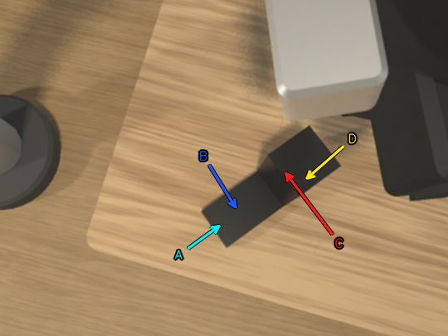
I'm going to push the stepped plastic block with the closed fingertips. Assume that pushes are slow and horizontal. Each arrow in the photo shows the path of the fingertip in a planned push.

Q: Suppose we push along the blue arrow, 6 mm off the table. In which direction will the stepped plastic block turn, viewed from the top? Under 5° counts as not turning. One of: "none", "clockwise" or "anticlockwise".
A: anticlockwise
